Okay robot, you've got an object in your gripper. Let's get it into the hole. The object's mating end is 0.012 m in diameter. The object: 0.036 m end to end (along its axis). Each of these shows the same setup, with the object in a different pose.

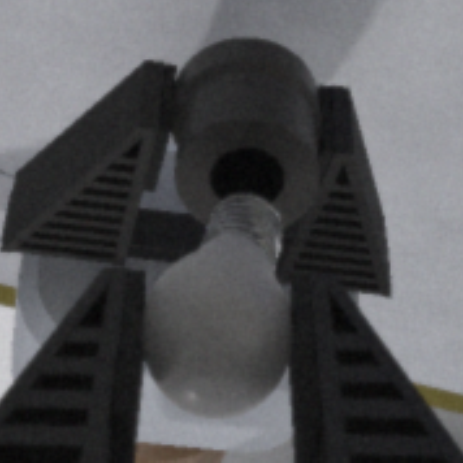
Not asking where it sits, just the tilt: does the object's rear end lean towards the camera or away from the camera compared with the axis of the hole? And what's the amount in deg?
8° towards
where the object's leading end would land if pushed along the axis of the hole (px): (246, 198)
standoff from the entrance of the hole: 6 mm

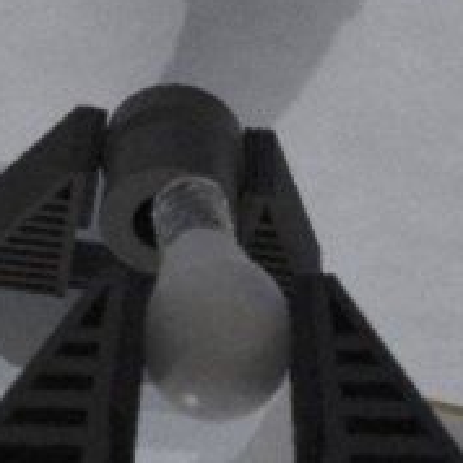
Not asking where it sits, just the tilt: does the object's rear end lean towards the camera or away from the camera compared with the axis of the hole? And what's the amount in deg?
2° away
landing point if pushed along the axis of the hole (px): (191, 163)
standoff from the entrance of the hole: 10 mm

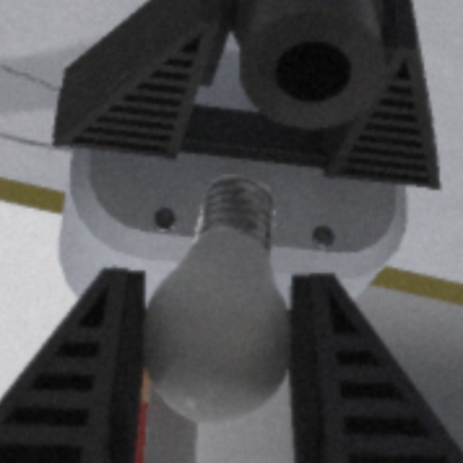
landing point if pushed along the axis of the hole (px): (240, 148)
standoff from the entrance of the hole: 12 mm

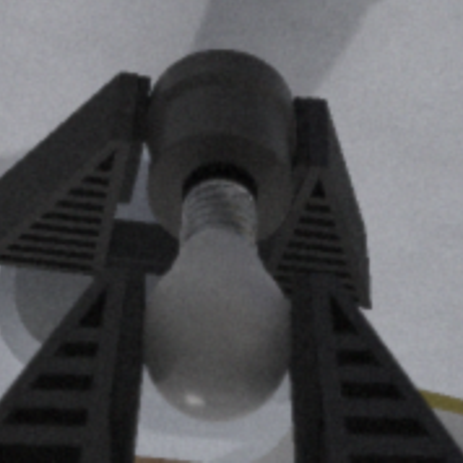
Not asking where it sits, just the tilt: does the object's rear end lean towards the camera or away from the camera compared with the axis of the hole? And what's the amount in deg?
0°
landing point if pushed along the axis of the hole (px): (219, 193)
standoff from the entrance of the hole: 3 mm
